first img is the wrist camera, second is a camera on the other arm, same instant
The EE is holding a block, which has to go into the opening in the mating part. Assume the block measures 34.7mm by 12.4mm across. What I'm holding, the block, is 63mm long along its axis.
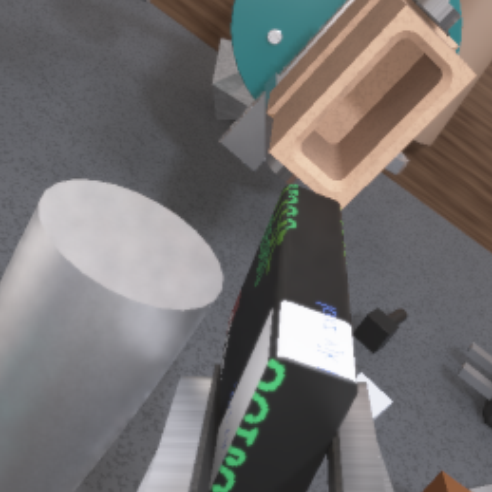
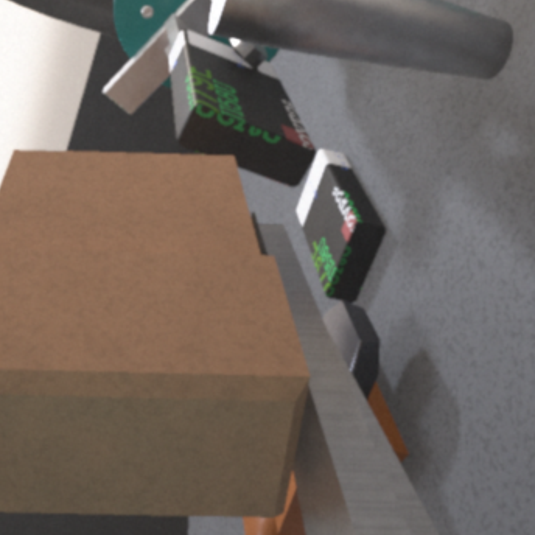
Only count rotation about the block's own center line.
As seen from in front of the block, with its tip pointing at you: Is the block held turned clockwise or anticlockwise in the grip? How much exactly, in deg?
Anticlockwise, 20°
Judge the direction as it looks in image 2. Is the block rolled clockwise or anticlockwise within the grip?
Anticlockwise
